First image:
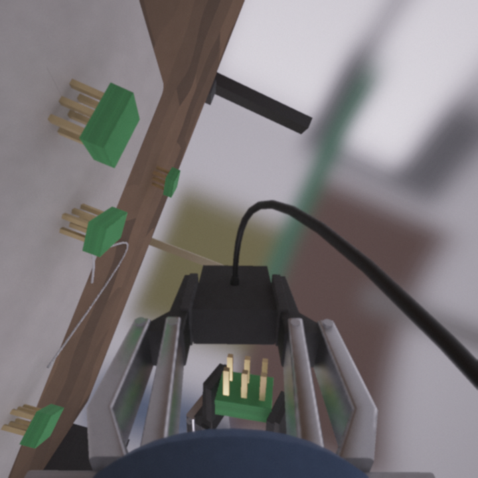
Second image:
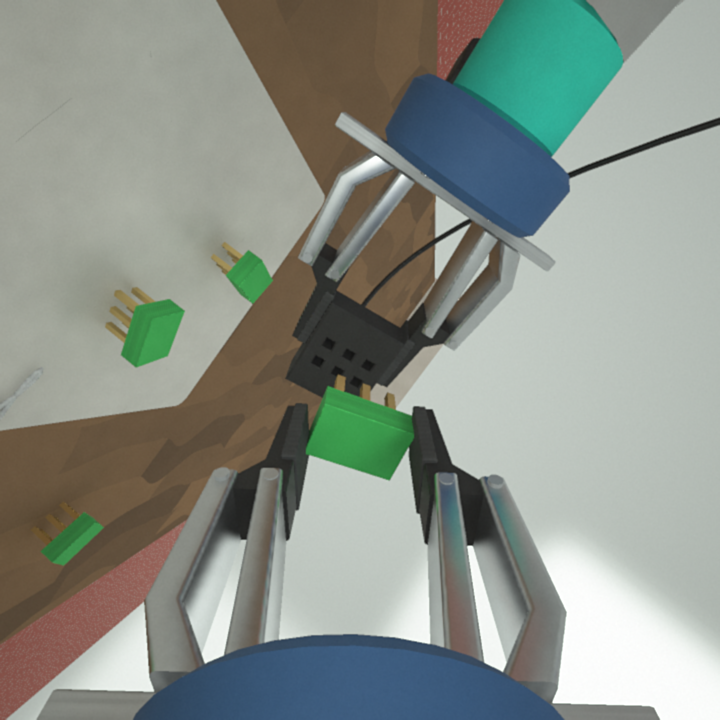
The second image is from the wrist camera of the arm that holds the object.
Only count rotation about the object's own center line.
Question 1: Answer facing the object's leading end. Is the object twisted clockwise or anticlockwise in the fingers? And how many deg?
21° anticlockwise
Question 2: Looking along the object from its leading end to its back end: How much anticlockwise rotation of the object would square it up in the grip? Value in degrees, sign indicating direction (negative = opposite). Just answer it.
-21
